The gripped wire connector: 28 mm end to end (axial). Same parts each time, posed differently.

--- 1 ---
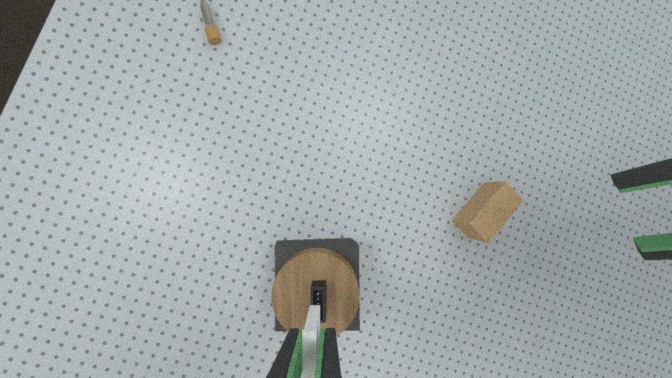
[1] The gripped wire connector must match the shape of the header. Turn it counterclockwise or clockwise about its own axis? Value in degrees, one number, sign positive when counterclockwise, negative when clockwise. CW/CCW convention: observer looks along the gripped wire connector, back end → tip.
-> 0.0
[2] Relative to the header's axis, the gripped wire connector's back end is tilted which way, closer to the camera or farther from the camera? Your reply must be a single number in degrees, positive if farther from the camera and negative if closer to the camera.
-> 0.0
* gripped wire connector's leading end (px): [315, 322]
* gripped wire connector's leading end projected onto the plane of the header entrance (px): [318, 305]
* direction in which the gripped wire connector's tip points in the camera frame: [0.00, 0.02, 1.00]
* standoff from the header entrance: 0.0211 m

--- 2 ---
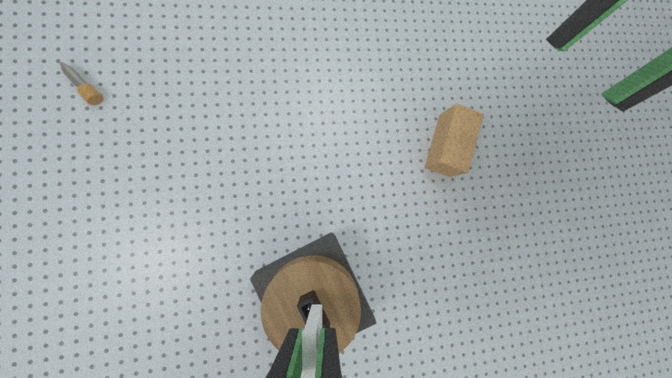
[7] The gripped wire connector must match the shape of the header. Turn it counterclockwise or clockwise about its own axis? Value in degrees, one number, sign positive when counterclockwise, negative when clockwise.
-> 25.4
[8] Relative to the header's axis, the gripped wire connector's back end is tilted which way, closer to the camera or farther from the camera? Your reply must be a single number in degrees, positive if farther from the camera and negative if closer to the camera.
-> 1.5
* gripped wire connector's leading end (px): [317, 321]
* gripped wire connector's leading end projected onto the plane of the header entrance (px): [317, 320]
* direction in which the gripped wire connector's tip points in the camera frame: [0.04, -0.01, 1.00]
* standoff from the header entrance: 0.0004 m

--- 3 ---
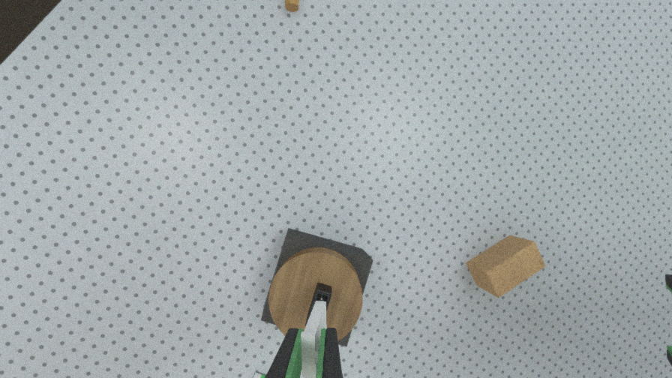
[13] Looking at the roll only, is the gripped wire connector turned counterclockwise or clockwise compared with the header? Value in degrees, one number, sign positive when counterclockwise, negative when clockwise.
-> 17.8
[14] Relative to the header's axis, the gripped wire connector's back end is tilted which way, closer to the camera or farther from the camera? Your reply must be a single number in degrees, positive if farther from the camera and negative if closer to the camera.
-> 8.3
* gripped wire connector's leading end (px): [321, 317]
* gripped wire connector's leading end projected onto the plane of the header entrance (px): [322, 308]
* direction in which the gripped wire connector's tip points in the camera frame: [0.14, -0.12, 0.98]
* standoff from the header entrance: 0.0107 m

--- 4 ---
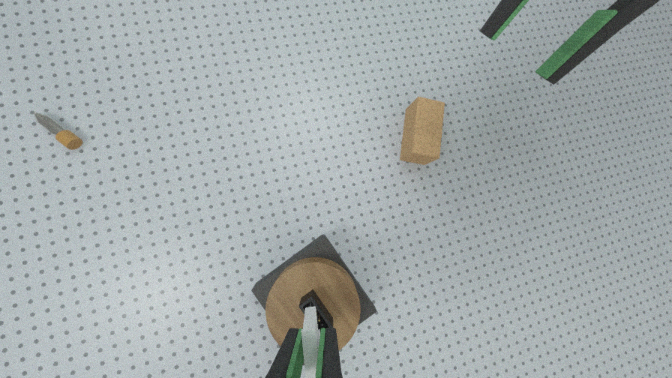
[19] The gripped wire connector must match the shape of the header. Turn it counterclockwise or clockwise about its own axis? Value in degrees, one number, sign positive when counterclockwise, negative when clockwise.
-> 29.0
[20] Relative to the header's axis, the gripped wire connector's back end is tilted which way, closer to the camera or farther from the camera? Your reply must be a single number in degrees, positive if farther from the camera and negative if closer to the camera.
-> -1.8
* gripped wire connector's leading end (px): [312, 324]
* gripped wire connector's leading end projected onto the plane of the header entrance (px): [313, 316]
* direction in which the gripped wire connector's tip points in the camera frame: [-0.07, 0.06, 1.00]
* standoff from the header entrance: 0.0095 m

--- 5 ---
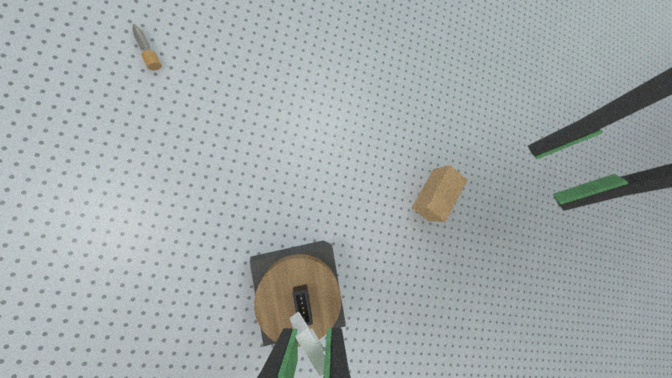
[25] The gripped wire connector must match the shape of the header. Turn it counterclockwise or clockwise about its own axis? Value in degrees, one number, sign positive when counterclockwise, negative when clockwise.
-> -22.0
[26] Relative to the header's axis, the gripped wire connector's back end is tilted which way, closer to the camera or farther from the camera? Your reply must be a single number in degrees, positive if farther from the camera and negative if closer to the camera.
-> -5.8
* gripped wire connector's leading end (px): [303, 329]
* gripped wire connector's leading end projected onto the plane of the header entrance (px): [302, 309]
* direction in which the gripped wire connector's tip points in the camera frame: [-0.28, 0.16, 0.95]
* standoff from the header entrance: 0.0269 m

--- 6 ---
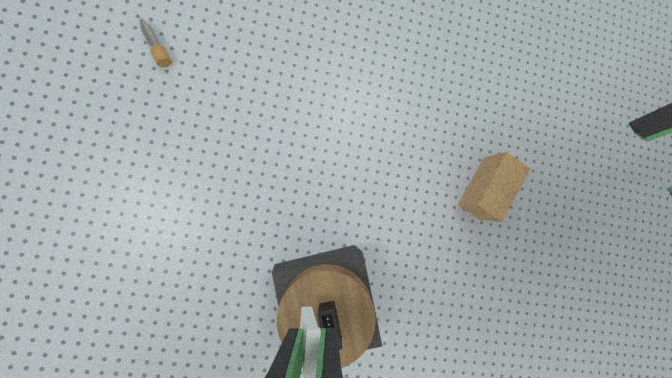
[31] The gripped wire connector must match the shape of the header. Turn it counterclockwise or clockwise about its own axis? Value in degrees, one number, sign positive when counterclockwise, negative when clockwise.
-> 16.0
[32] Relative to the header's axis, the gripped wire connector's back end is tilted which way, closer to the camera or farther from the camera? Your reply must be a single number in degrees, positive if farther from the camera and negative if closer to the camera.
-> -4.1
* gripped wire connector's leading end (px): [305, 324]
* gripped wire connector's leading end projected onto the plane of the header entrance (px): [306, 321]
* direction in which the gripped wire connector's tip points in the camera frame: [-0.21, 0.06, 0.98]
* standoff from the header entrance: 0.0032 m

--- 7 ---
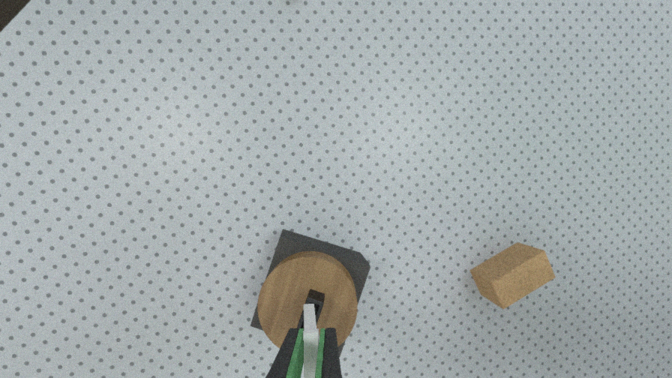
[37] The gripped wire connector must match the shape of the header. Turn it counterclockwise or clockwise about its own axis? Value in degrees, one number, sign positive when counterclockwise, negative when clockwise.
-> -19.3
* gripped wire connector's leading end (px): [308, 320]
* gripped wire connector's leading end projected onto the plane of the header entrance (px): [309, 319]
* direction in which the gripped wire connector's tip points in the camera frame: [-0.13, -0.03, 0.99]
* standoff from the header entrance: 0.0007 m

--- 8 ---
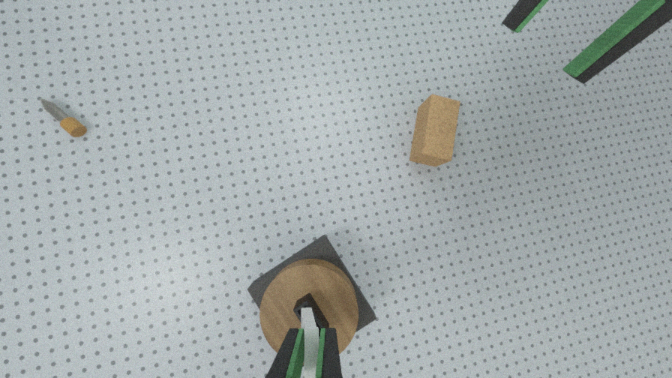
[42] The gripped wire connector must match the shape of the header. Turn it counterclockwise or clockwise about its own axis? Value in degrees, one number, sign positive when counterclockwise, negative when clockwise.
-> 32.0
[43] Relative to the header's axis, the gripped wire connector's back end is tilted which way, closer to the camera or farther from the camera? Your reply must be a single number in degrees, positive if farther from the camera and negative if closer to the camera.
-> -5.7
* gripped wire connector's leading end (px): [306, 325]
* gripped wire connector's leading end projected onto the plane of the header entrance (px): [307, 322]
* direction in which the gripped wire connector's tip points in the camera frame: [-0.19, 0.08, 0.98]
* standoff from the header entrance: 0.0029 m
